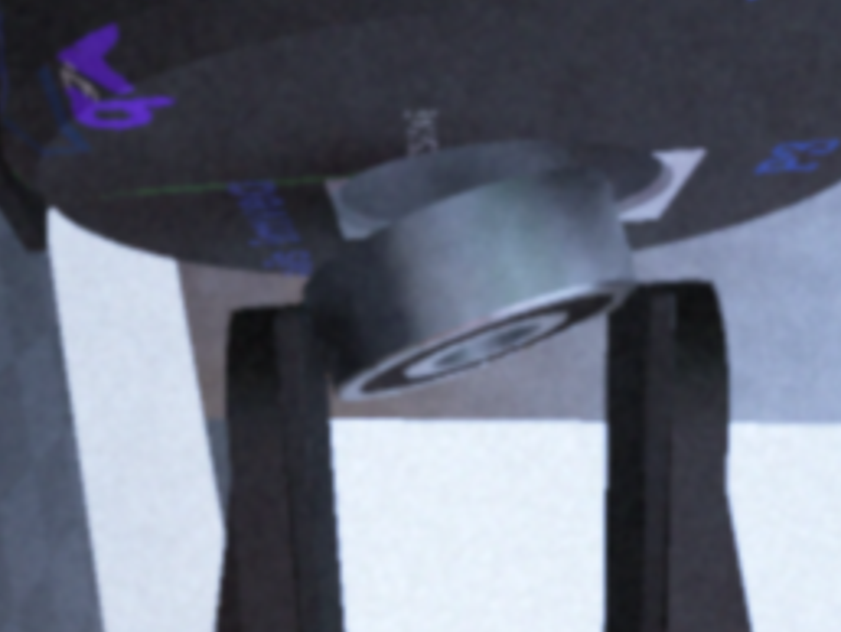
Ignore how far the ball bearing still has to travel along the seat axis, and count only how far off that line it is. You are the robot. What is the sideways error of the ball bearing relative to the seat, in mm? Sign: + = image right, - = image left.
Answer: -3.8 mm

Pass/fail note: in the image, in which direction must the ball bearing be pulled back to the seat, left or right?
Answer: Right

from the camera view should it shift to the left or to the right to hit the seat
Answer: to the right

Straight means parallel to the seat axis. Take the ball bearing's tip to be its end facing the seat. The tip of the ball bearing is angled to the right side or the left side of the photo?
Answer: It is angled to the left side.

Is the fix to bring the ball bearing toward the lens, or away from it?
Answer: Away from the lens, 1.8 mm.
